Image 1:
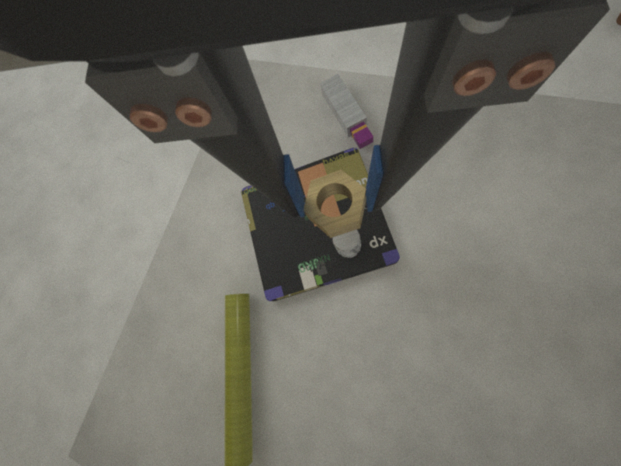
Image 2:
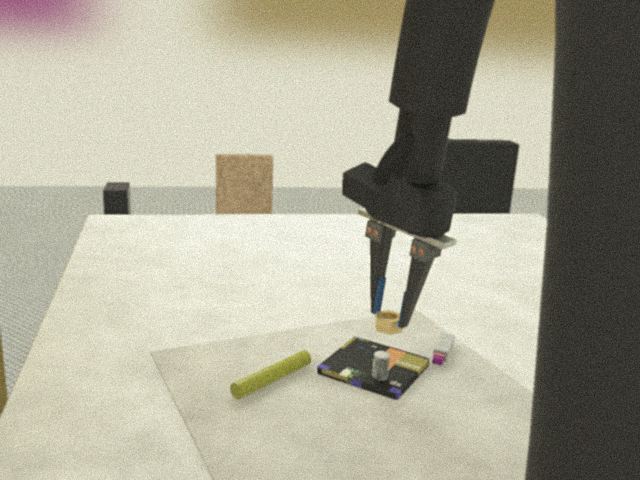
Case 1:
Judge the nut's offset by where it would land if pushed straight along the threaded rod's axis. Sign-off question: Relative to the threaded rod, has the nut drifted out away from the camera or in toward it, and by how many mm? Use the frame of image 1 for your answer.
Out away from the camera, 9.0 mm
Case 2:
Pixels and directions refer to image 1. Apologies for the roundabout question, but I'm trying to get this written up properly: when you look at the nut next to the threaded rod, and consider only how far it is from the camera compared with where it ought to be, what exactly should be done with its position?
Move it closer to the camera
